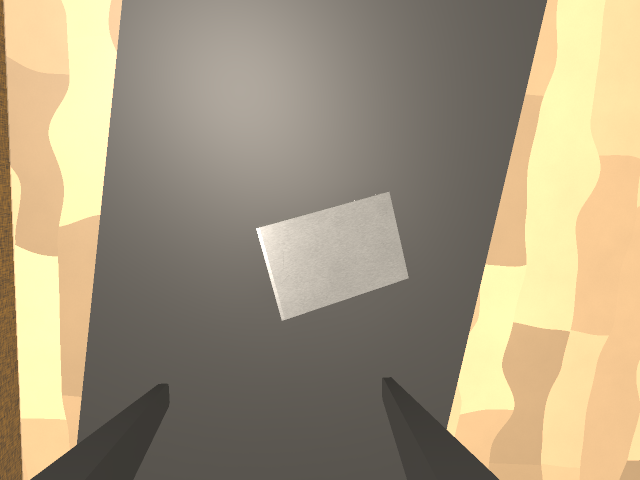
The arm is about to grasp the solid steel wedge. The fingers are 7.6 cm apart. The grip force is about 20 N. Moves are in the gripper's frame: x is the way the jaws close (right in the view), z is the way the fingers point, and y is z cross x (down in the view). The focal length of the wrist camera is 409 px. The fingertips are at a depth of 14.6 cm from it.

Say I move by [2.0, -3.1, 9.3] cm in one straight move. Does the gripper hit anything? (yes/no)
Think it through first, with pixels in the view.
Path of the gripper's tip: [276, 390] to [320, 257]
Height above the table: 12.6 cm to 3.3 cm
Nothing is in the way.
Answer: no

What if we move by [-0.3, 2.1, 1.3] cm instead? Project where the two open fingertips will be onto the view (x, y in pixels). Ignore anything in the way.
[176, 426] and [368, 420]

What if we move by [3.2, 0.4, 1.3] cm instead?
[262, 383] and [454, 377]

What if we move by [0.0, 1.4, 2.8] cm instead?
[192, 391] and [369, 386]

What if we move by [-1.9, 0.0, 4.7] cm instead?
[159, 342] and [322, 338]
